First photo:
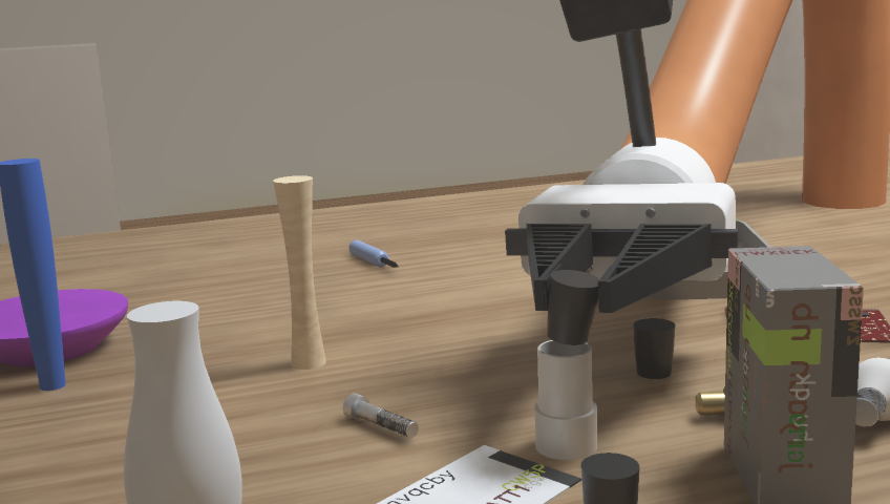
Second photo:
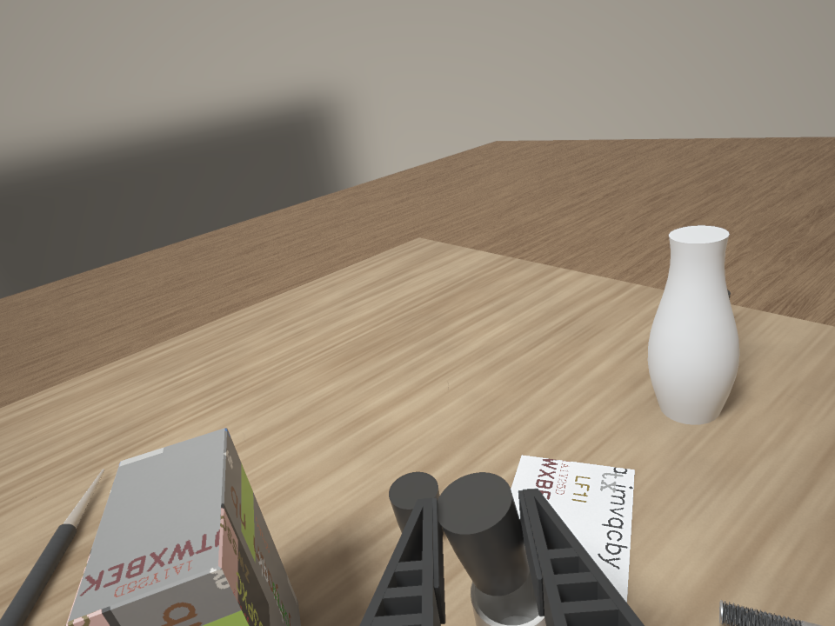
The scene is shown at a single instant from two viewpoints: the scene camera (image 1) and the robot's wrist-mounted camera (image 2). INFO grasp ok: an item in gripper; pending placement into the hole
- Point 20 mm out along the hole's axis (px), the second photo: [503, 542]
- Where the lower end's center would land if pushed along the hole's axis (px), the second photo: [502, 582]
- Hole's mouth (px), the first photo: [564, 347]
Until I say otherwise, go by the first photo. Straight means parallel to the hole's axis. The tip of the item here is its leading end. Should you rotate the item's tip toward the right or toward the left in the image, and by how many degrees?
Toward the right, 9°
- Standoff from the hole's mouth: 6 mm
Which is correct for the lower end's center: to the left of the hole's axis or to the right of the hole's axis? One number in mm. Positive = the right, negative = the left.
1
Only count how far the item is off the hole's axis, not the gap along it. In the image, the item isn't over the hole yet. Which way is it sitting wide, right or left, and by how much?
Right, 1 mm
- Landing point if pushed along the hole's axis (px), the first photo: [567, 350]
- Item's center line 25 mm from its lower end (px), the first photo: [575, 283]
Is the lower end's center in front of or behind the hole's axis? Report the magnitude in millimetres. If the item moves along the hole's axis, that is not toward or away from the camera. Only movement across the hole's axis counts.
In front, 3 mm
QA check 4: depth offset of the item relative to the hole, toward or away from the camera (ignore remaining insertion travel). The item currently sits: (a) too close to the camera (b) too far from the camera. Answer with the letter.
a
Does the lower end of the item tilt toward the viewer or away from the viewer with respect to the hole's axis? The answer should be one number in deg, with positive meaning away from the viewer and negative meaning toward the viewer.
3
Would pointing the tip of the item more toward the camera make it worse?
No
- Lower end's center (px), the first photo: [567, 336]
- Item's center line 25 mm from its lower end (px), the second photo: [475, 507]
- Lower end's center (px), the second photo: [500, 567]
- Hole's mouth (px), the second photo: [510, 590]
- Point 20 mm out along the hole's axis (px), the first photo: [563, 304]
